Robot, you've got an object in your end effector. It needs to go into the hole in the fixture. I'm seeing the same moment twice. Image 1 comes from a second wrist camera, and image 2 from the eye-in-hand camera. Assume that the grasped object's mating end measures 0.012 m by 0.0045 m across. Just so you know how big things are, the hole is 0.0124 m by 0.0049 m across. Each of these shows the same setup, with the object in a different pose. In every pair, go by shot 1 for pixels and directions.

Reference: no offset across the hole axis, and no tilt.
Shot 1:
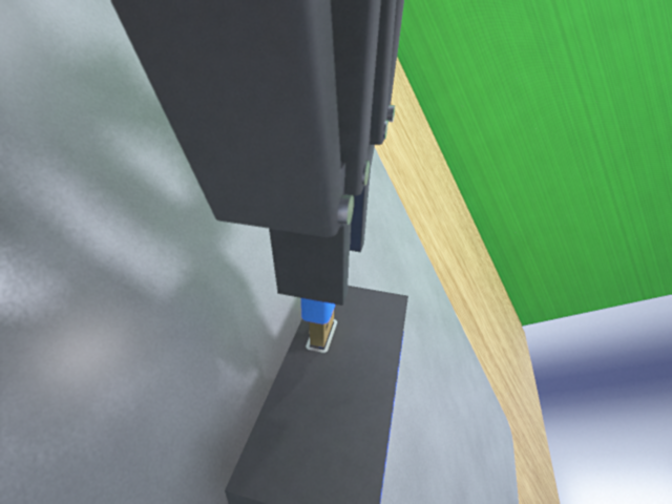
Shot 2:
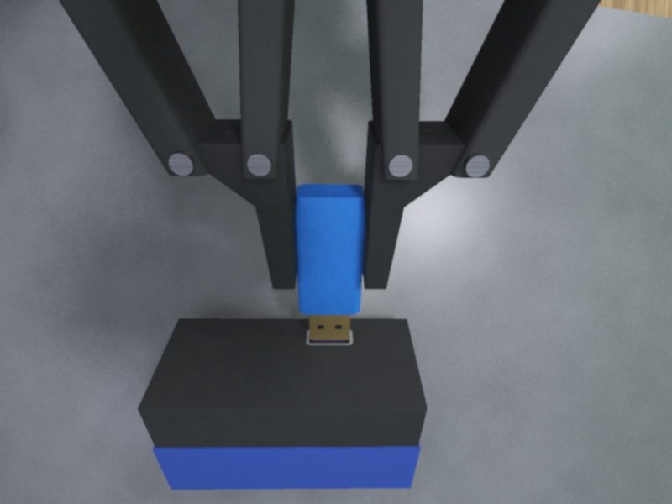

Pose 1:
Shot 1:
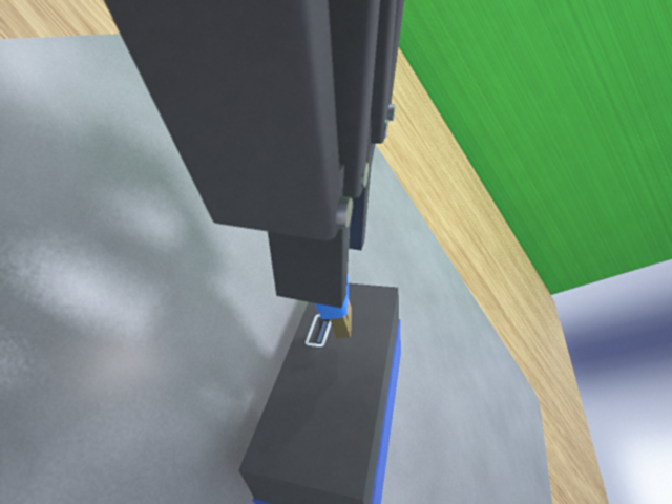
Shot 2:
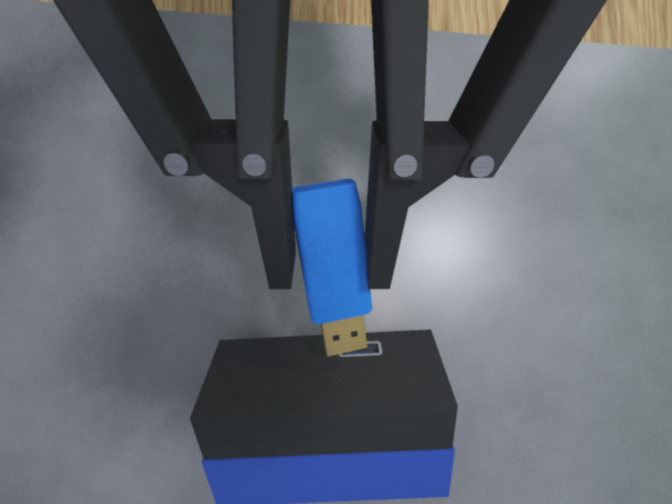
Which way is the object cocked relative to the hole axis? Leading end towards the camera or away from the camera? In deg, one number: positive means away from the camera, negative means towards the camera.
+1
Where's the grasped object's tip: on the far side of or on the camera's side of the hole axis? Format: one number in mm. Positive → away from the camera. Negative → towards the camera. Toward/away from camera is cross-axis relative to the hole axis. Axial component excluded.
-8.2
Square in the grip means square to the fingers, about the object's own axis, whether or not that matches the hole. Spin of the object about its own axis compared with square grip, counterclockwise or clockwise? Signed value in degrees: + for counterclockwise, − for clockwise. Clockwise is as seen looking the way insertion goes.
+10
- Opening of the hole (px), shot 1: (319, 329)
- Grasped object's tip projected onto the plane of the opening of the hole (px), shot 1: (347, 344)
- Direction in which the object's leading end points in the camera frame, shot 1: [0.24, 0.76, 0.61]

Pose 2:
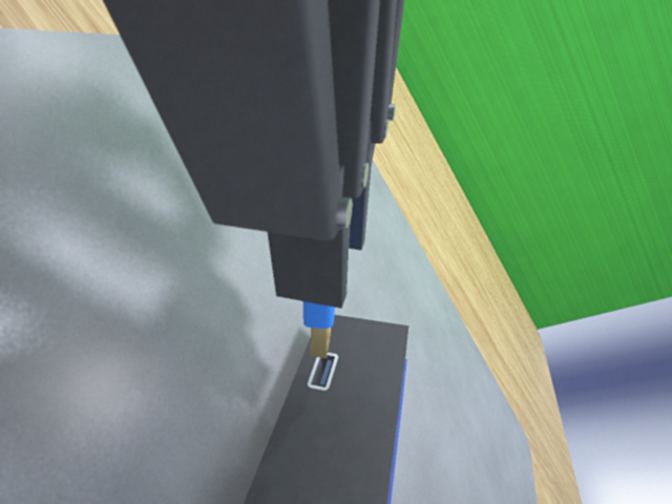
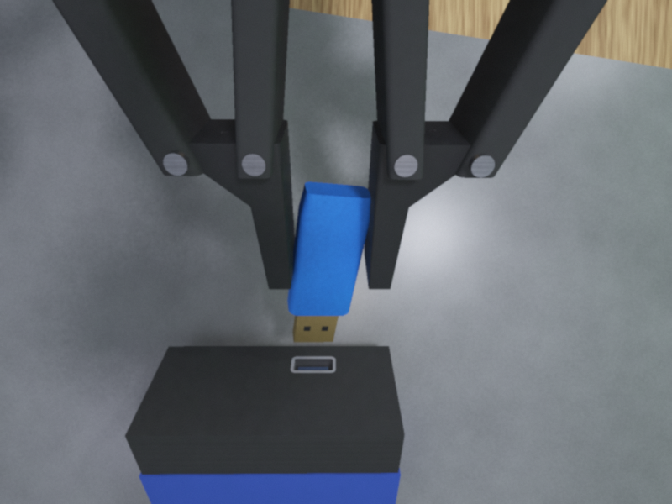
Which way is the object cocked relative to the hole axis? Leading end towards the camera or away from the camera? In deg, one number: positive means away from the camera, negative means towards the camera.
-8
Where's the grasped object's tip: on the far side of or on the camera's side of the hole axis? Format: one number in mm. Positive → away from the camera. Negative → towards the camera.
0.0
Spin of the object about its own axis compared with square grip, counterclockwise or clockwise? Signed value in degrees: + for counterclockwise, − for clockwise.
+9
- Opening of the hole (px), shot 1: (323, 370)
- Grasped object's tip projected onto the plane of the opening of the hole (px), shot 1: (323, 370)
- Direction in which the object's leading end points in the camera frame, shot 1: [-0.01, 0.90, 0.43]
